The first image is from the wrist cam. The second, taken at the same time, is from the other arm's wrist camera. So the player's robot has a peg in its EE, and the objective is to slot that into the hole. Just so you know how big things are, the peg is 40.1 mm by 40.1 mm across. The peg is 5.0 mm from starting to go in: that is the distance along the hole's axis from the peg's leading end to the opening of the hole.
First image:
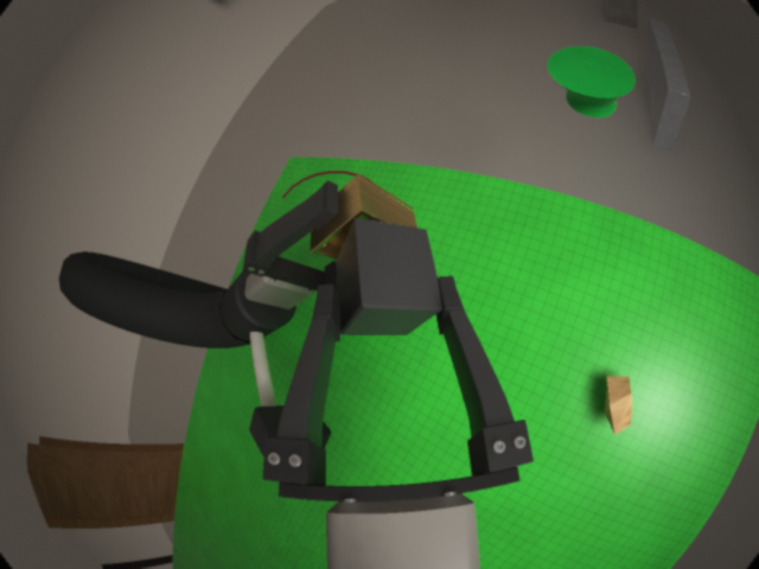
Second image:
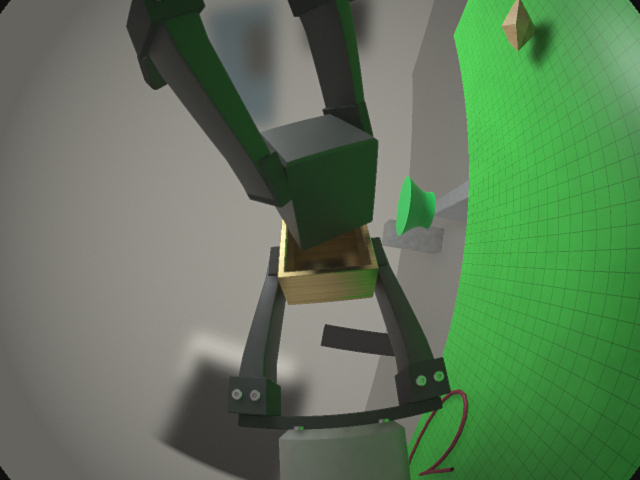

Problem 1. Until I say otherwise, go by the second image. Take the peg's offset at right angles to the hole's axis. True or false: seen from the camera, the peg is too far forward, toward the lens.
False
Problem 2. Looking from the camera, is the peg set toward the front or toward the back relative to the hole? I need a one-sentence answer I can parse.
It is set toward the back.
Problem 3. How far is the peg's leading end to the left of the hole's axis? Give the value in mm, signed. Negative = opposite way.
0.8
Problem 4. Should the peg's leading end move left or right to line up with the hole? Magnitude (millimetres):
right, 0.8 mm
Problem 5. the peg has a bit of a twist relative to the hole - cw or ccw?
ccw
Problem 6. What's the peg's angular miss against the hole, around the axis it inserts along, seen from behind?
23.8 degrees counterclockwise
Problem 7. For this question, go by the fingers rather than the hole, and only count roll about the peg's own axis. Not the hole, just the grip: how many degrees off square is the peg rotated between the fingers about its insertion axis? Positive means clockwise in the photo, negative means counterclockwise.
23.4°
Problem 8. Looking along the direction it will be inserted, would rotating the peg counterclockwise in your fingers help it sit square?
Yes
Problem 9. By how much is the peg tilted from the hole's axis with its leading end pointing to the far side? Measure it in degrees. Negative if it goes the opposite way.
0.0
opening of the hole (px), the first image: (365, 246)
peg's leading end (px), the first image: (378, 243)
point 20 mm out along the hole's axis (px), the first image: (368, 275)
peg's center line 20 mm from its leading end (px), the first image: (382, 274)
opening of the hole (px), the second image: (324, 236)
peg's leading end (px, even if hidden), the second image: (321, 214)
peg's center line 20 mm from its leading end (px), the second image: (317, 184)
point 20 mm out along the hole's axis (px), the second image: (321, 207)
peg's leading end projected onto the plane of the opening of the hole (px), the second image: (321, 221)
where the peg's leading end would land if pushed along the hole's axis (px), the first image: (377, 236)
